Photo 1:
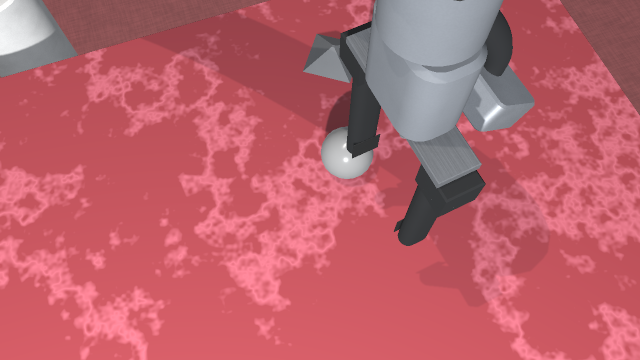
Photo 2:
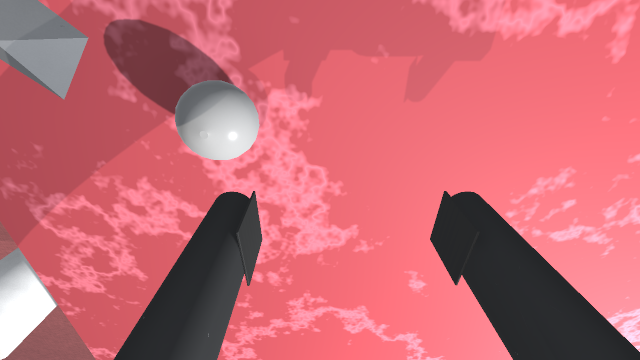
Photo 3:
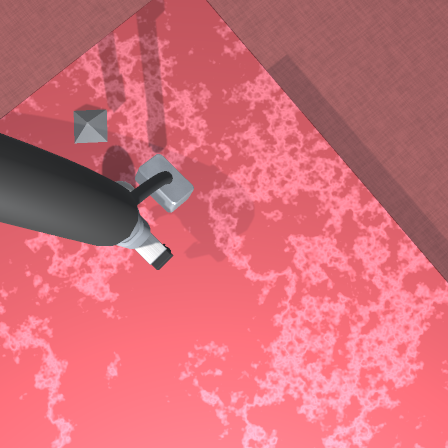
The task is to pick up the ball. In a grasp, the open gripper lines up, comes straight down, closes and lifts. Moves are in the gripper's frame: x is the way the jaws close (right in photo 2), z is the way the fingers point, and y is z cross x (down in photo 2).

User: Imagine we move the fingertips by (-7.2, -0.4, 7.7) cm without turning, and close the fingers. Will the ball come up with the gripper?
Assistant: Yes.

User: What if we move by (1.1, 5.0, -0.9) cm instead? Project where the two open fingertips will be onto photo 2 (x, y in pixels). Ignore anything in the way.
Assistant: (296, 326) and (443, 326)
